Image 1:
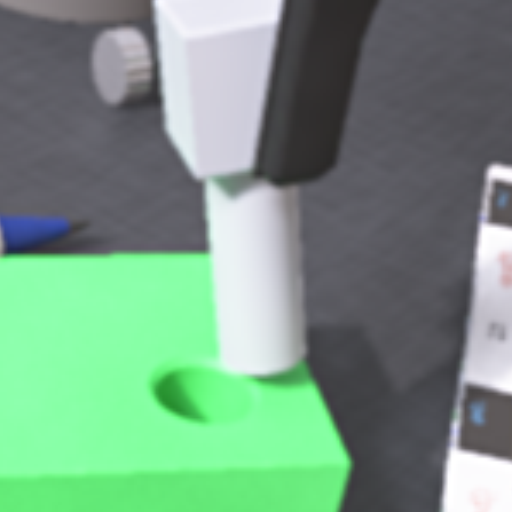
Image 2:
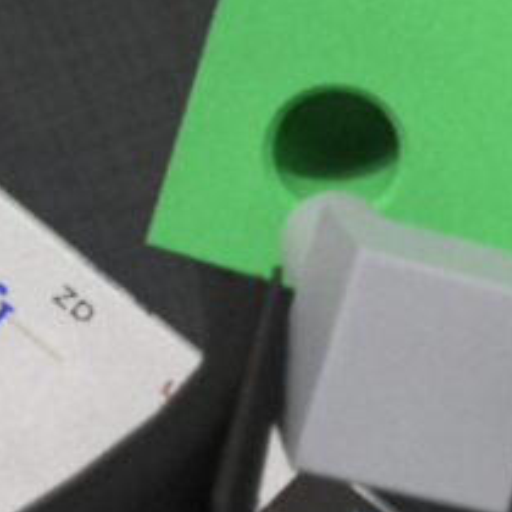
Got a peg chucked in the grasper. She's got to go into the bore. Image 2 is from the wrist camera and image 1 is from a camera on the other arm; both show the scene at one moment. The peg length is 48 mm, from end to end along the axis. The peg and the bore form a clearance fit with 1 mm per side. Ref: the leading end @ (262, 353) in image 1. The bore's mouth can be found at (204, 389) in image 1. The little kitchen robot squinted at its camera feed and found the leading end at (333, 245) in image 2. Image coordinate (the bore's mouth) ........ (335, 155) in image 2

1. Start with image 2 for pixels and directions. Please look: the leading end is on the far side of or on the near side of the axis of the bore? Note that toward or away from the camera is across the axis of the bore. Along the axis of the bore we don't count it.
Far side
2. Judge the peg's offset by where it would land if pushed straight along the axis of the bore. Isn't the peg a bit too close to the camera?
No
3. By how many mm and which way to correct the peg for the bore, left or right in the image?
1.3 mm left
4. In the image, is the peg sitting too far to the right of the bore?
Yes
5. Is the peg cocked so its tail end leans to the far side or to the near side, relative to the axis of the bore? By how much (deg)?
Near side, 10°
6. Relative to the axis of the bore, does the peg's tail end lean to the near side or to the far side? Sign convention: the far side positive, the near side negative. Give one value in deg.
-10
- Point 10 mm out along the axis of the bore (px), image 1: (216, 328)
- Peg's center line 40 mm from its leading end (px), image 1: (243, 63)
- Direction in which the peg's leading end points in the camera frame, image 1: [0.15, 0.81, 0.56]
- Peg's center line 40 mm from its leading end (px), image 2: (414, 358)
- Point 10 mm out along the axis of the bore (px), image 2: (330, 186)
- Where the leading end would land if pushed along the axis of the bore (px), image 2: (335, 232)
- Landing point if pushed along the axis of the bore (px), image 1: (257, 376)
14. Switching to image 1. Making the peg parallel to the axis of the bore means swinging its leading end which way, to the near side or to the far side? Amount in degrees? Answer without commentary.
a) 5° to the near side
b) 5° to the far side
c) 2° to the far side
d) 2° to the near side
b
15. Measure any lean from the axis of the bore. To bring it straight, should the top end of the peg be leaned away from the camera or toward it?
Lean it 5 degrees toward the camera.
